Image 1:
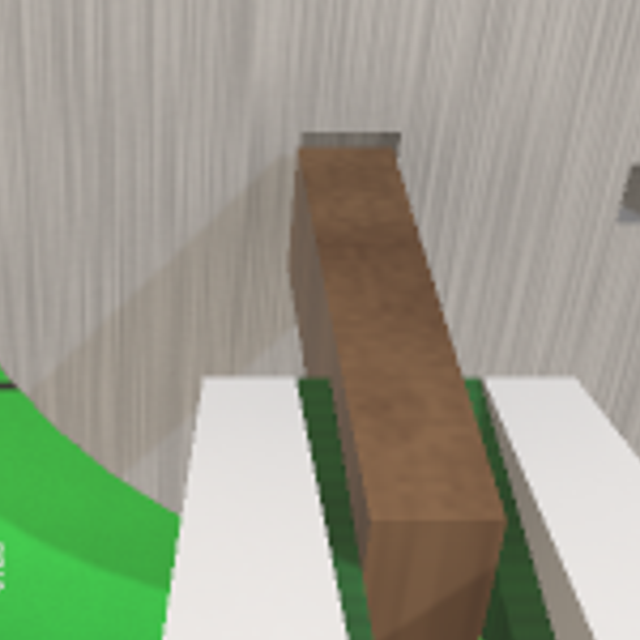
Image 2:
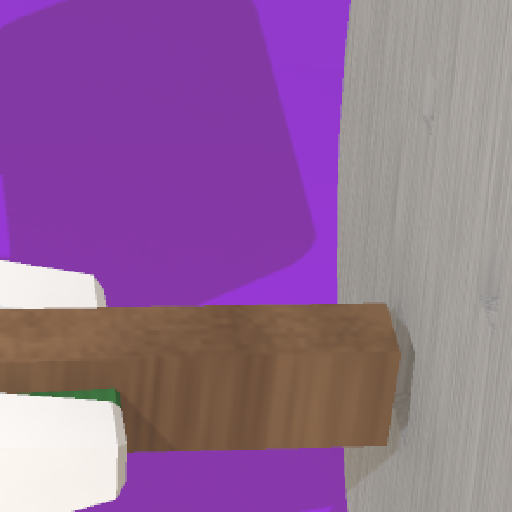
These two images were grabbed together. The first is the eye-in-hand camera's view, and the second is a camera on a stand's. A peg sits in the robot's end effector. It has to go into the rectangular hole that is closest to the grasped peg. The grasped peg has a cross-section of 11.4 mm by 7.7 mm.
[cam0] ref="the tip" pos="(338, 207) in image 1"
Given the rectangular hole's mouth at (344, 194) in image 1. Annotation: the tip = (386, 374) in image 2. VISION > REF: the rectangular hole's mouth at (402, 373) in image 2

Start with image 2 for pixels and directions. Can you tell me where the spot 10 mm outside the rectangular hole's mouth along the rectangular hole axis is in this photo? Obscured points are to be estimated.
(300, 379)

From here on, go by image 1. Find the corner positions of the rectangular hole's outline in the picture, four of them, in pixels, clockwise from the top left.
(301, 132), (401, 132), (384, 252), (290, 252)

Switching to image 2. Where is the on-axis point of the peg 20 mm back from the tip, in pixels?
(181, 378)

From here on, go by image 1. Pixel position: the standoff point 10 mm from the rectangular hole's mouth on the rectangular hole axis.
(358, 262)

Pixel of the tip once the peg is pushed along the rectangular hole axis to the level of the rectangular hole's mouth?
(336, 198)

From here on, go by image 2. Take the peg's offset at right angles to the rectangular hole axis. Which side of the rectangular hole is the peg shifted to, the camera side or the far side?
The far side, 0.7 mm.

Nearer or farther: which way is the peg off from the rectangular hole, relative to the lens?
Farther

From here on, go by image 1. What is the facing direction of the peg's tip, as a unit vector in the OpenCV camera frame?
[0.00, -0.62, 0.78]

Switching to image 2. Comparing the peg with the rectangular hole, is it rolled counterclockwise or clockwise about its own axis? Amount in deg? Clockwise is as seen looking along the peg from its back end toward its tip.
0 degrees

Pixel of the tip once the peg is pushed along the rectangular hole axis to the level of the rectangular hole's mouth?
(400, 373)

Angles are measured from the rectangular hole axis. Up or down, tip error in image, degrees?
Down 2°

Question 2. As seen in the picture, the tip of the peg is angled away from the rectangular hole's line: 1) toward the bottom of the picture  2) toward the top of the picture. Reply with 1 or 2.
1

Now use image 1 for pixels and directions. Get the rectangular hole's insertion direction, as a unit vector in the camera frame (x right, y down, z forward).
[0.00, -0.66, 0.75]

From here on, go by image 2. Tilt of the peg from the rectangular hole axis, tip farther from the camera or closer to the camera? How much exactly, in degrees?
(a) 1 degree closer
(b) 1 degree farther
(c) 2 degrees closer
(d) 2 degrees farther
d
